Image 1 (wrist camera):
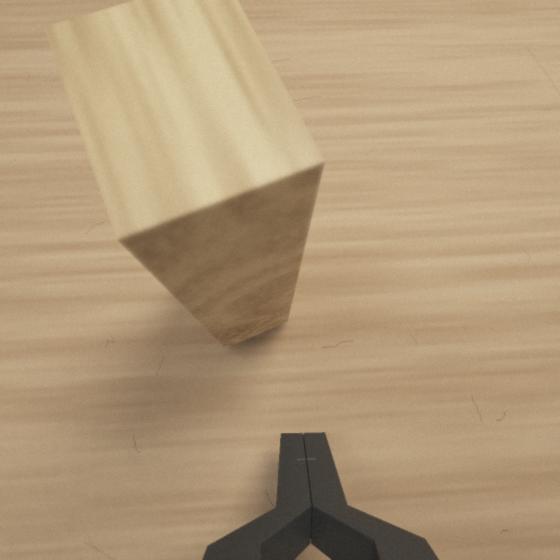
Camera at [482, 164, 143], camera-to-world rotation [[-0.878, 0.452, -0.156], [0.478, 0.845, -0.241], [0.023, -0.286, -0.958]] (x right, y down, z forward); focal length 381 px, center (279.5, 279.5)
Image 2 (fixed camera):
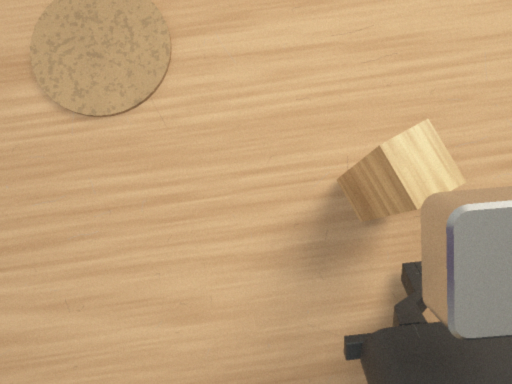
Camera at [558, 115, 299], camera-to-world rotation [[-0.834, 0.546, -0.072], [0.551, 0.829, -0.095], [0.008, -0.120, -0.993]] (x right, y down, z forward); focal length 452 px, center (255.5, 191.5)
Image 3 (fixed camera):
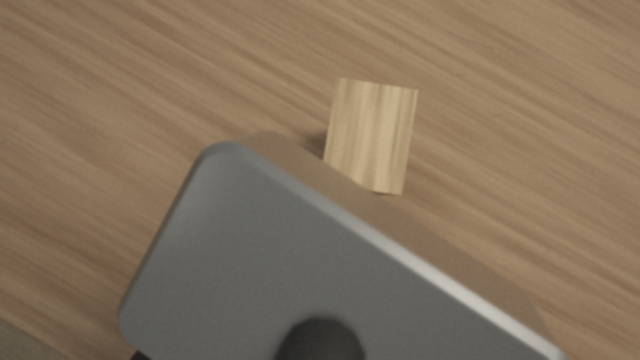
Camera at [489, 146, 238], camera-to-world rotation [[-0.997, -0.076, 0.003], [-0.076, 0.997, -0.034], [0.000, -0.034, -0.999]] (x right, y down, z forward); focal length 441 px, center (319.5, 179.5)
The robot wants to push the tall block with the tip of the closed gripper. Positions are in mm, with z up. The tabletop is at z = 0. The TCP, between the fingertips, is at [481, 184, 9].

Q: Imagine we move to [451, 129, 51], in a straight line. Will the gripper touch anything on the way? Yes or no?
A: Yes

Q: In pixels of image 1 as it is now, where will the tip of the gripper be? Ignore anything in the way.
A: [313, 215]

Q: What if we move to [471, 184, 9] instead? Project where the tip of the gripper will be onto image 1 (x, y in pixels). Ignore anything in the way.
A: [330, 432]

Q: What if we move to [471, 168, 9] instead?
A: [304, 388]

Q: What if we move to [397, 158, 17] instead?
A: [474, 257]

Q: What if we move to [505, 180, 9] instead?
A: [231, 476]
